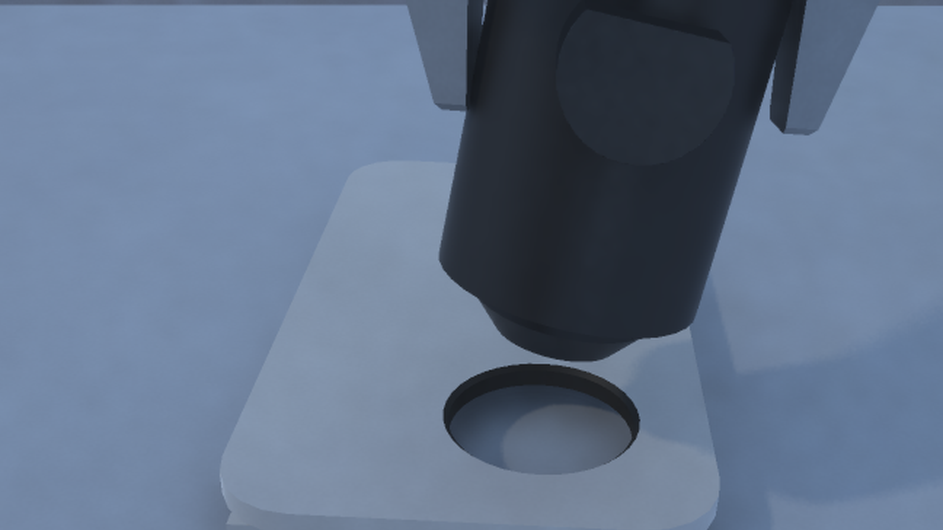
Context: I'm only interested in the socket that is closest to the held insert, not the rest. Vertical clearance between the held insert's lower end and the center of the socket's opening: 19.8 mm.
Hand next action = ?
Swing the held insert's top 9.7° to the left and 6.3° toward the viewer, pivoting on its tip. Shift the held insert 2 mm to the left and 4 mm away from the viewer. Then push it straight in.

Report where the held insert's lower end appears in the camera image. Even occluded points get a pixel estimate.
(555, 333)

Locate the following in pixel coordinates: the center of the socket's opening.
(541, 414)

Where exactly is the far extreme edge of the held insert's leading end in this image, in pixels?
(555, 309)

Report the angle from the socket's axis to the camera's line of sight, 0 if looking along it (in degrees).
56.0

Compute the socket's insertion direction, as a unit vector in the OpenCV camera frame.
[-0.05, 0.85, 0.53]

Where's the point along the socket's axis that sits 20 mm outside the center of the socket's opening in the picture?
(547, 321)

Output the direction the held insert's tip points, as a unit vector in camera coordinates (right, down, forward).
[-0.22, 0.88, 0.43]

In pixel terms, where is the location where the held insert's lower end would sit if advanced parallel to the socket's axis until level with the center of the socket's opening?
(549, 426)
